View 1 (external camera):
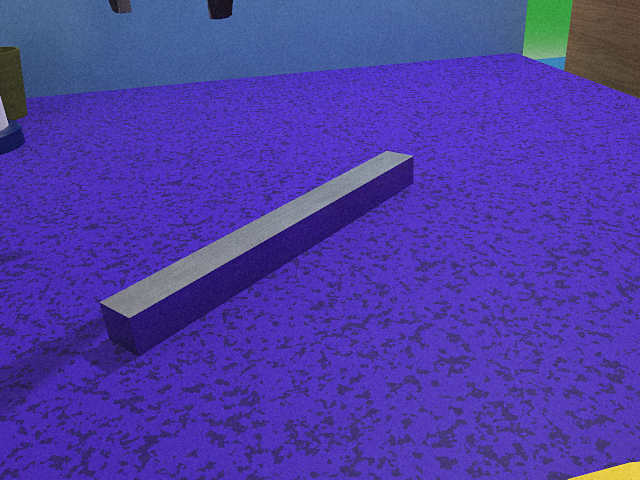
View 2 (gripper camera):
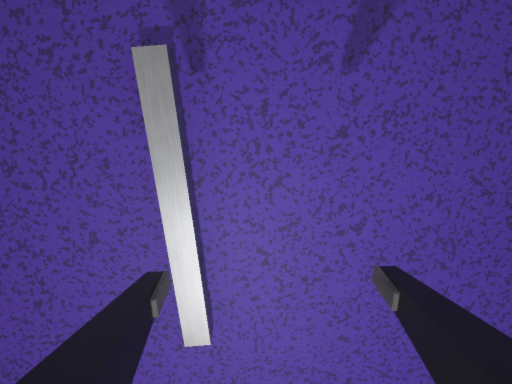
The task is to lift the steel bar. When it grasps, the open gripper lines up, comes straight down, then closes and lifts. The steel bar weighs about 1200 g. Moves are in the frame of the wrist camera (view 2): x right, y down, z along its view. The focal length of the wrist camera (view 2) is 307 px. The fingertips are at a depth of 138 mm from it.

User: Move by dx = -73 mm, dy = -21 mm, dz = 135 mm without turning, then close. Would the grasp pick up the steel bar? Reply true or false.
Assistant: true

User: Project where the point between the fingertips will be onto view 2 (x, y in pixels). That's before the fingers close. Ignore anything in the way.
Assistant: (181, 210)
